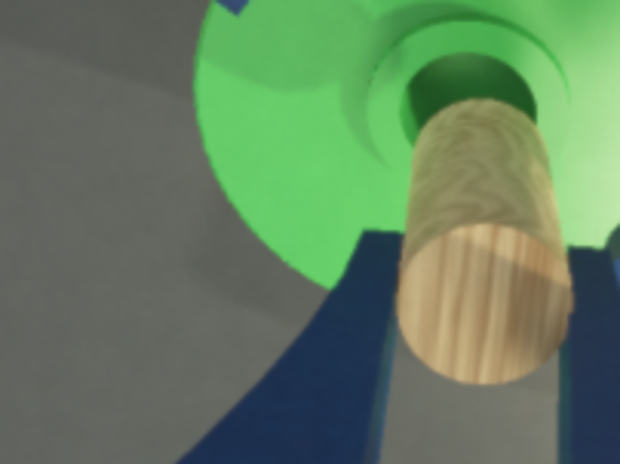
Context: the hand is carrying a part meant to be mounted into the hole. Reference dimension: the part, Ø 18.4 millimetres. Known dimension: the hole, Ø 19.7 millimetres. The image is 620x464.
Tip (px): [480, 165]
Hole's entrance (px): [468, 115]
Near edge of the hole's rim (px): [474, 52]
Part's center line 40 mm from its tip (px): [484, 288]
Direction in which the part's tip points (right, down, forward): [-0.03, -0.38, 0.92]
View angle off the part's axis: 19°
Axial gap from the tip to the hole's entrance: 1.3 cm
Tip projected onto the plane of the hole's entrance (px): [484, 117]
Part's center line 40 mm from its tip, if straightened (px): [463, 348]
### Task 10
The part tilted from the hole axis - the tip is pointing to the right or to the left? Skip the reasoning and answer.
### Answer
Left
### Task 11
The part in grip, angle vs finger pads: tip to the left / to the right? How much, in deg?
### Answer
Left, 3°
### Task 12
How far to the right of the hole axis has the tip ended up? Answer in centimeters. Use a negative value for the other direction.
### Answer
0.2
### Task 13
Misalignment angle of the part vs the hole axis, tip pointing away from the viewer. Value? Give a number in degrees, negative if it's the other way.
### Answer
11
